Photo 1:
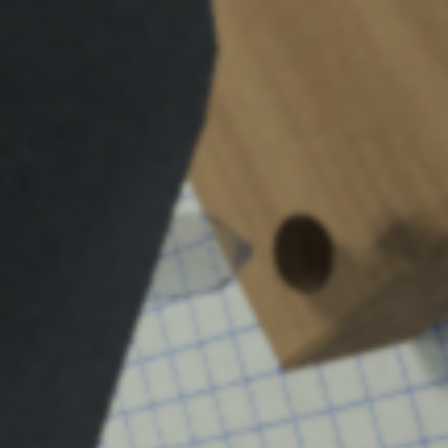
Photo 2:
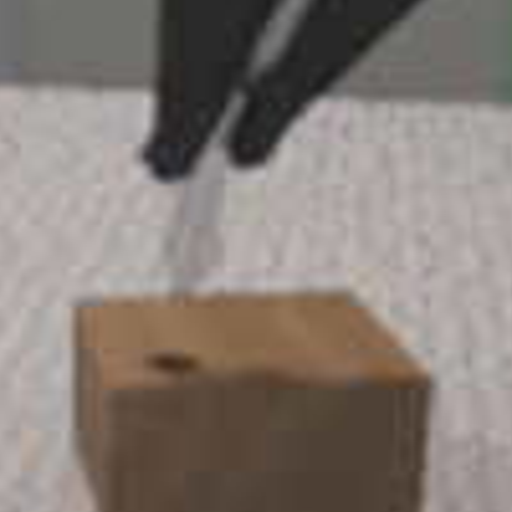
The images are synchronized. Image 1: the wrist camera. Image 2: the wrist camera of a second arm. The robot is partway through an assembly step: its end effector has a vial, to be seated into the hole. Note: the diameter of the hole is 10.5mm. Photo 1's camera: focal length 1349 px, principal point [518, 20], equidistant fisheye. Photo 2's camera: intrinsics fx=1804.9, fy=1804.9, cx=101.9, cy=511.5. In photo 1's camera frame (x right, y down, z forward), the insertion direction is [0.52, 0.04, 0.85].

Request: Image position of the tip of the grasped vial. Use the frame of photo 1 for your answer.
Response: [245, 250]
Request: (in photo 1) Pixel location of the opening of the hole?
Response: [303, 253]
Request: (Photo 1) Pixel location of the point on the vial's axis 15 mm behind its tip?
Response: [167, 257]
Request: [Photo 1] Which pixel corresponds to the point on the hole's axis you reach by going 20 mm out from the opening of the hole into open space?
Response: [192, 269]
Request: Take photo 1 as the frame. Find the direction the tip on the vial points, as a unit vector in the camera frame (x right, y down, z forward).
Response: [0.41, 0.09, 0.91]
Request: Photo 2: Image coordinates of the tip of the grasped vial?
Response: [180, 301]
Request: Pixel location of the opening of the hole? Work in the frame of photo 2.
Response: [173, 363]
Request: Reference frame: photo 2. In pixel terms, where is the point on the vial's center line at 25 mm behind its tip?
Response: [203, 164]
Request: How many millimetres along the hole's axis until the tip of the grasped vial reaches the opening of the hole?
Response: 11.3 mm
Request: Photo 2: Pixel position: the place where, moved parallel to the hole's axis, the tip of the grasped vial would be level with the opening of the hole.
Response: [179, 361]
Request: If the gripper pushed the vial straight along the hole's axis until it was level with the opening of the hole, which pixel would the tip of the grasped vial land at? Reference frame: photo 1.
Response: [305, 242]
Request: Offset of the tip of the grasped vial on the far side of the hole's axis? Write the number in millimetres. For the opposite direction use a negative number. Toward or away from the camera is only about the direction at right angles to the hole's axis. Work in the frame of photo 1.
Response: -0.7
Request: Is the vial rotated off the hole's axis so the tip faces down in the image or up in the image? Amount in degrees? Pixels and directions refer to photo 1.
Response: down, 1°
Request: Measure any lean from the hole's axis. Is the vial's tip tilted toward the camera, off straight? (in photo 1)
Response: No.
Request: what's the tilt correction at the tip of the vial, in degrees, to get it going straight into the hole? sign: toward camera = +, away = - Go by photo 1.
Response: +7°
